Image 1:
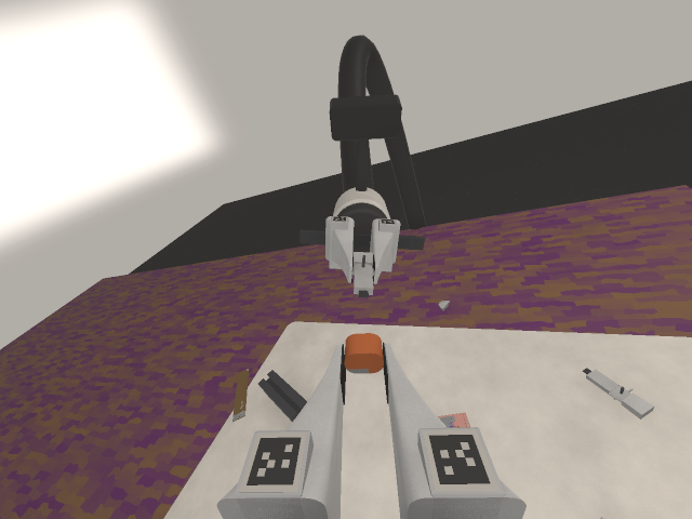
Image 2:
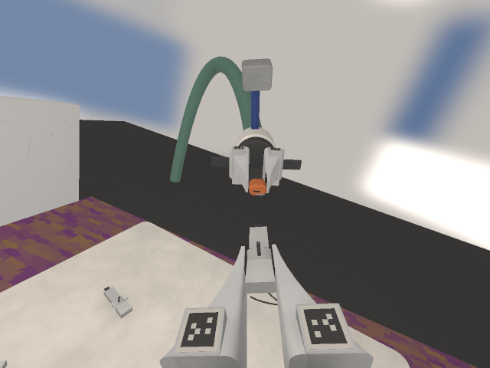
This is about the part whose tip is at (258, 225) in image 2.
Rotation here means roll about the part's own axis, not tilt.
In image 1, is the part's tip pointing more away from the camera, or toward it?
Toward
